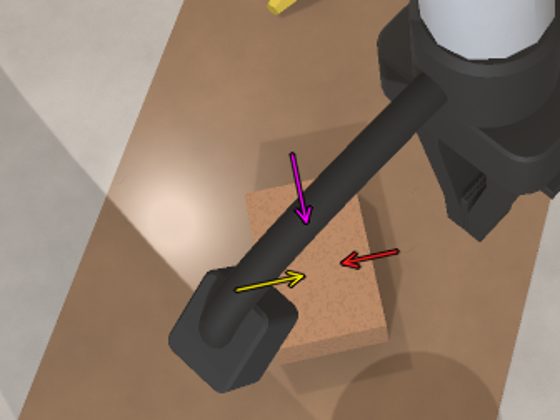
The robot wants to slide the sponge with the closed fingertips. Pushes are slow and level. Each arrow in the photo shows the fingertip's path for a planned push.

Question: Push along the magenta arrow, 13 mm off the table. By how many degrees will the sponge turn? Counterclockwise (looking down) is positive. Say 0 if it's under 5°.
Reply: 0
